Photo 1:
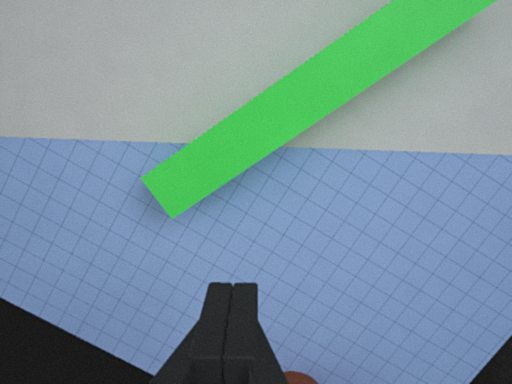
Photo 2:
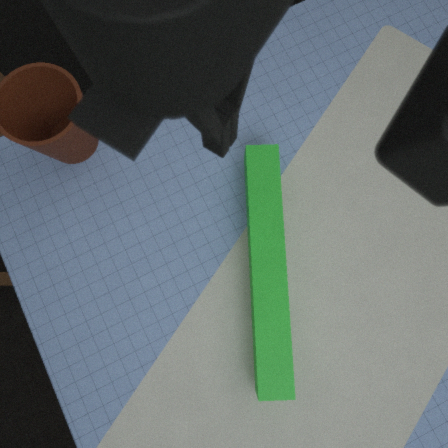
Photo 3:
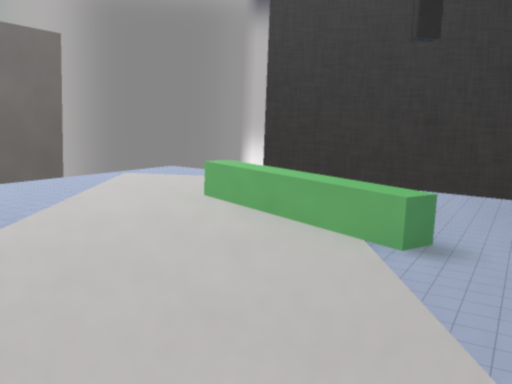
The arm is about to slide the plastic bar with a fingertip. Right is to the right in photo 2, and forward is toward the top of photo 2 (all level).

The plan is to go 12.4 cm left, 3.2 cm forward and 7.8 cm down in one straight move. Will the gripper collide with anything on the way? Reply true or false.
true
